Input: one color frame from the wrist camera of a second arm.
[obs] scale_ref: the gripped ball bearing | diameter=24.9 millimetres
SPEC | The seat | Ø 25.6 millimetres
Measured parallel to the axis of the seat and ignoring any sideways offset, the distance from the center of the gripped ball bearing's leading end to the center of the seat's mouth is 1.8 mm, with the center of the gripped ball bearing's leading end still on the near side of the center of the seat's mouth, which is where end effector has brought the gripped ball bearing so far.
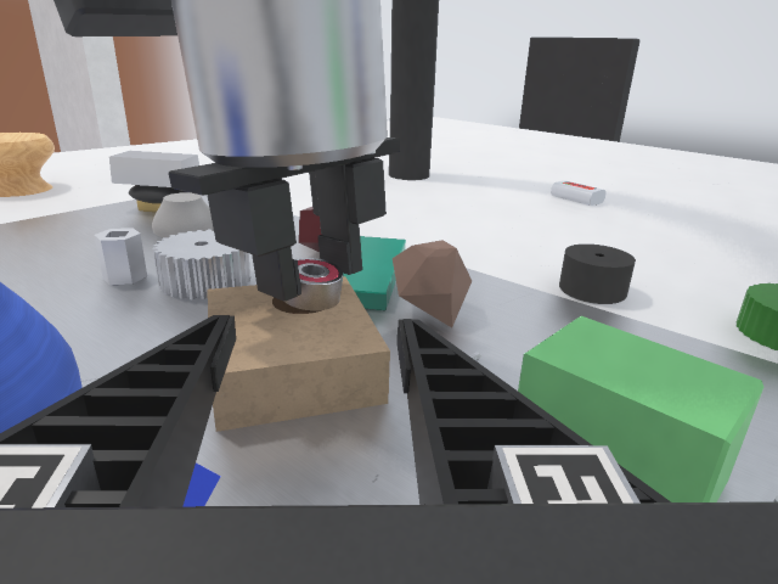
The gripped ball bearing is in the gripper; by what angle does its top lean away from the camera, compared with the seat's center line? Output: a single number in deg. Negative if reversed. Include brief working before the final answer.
If it were straight, the gripped ball bearing would be seen about 65° from end-on
It's seen about 62° from end-on
Its top leans 65 - 62 = 3° closer to the camera, so its bottom points farther from the camera
Answer: -3
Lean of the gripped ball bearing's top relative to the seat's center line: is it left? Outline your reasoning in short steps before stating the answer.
Bottom at (310, 295)
10 mm back along its center line: (312, 274)
If it were straight, that would be at (309, 273)
The difference has a component of 3.0 px right
At about 2.47 px/mm, that's 3.0 / 2.47 = 1.2 mm
Its top leans asin(1.2 / 10) = 7° that way, so its bottom points left
Answer: No
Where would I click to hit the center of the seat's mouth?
(303, 300)
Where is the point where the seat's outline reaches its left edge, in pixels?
(272, 301)
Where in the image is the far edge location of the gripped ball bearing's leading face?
(309, 282)
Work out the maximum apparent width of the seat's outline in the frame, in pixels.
62
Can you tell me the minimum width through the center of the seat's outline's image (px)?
26
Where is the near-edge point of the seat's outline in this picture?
(303, 313)
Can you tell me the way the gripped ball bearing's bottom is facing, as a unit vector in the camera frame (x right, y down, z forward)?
[-0.16, 0.88, 0.44]
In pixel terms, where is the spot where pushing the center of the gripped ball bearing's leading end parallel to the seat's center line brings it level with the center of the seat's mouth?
(310, 299)
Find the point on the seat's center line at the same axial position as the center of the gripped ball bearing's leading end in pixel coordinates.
(303, 296)
